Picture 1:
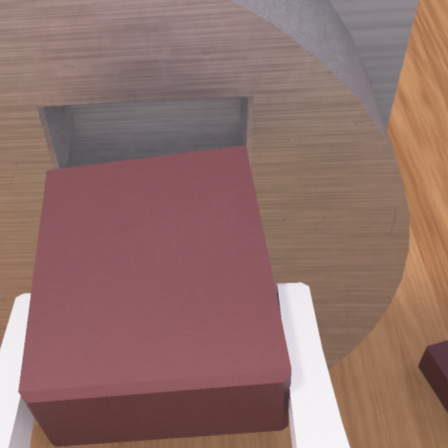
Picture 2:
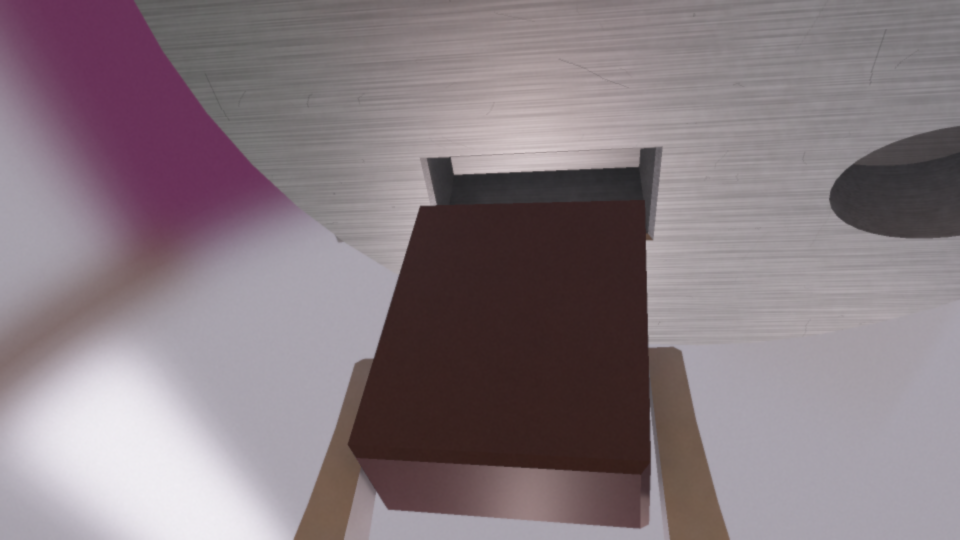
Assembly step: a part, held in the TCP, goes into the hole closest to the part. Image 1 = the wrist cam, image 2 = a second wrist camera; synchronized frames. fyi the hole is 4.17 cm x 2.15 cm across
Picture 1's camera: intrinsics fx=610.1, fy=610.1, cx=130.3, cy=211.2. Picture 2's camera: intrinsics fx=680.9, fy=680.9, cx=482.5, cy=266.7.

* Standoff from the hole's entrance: 11.1 mm
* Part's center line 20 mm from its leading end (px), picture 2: (523, 323)
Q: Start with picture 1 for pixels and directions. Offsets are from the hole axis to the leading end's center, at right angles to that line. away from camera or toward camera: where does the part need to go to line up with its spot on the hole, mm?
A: toward camera, 1.3 mm
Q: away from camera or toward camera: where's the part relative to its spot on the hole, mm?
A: away from camera, 1.3 mm
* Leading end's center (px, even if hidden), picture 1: (150, 187)
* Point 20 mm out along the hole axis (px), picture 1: (142, 214)
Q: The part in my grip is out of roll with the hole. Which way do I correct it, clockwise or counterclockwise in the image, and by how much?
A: Clockwise, by 3°.
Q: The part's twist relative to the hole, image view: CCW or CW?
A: CCW
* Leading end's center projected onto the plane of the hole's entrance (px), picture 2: (535, 195)
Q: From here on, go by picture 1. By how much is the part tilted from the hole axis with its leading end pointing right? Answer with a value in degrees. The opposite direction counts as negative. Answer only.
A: -4
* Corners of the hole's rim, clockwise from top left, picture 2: (425, 161), (656, 151), (648, 237), (443, 243)
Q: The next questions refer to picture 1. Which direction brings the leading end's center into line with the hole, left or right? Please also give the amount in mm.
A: Left, 1.2 mm
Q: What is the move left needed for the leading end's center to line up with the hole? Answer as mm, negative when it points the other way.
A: 1.2
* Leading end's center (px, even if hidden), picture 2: (534, 236)
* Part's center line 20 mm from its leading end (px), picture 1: (153, 264)
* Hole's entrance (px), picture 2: (541, 200)
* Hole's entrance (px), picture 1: (148, 145)
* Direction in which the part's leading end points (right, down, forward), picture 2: [0.14, -0.73, 0.66]
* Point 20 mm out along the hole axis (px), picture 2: (540, 278)
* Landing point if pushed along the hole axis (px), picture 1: (153, 150)
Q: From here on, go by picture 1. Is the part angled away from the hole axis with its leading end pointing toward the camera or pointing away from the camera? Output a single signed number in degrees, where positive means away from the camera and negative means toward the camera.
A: 0
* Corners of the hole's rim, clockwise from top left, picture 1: (42, 109), (248, 100), (245, 178), (62, 184)
